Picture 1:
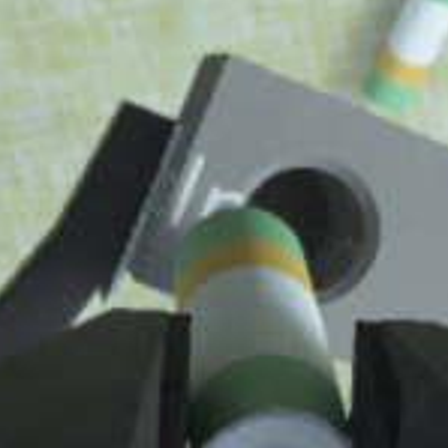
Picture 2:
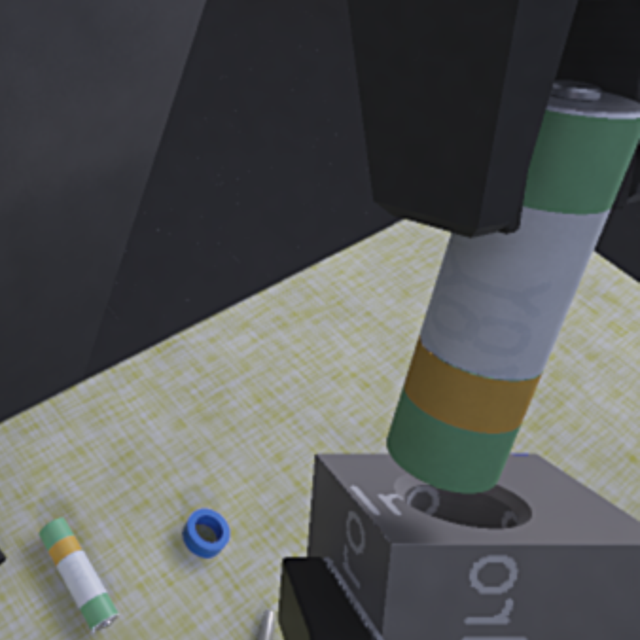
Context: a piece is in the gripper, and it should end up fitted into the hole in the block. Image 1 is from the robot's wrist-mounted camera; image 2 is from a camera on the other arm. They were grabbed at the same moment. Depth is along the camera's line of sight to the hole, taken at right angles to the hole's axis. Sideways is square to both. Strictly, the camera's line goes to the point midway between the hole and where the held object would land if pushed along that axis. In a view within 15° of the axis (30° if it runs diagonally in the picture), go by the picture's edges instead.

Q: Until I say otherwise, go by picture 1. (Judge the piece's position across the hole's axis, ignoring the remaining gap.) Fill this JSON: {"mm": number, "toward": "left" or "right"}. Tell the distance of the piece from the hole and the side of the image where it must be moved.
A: {"mm": 9.0, "toward": "right"}

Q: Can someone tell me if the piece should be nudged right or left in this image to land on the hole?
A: It should be nudged right.

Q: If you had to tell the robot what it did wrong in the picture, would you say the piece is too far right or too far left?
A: I'd say it's too far left.

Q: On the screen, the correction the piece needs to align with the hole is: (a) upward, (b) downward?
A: (a) upward

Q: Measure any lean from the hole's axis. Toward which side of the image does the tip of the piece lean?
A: Right

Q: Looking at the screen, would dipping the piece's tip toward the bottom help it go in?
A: Yes

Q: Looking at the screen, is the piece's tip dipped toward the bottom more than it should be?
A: No
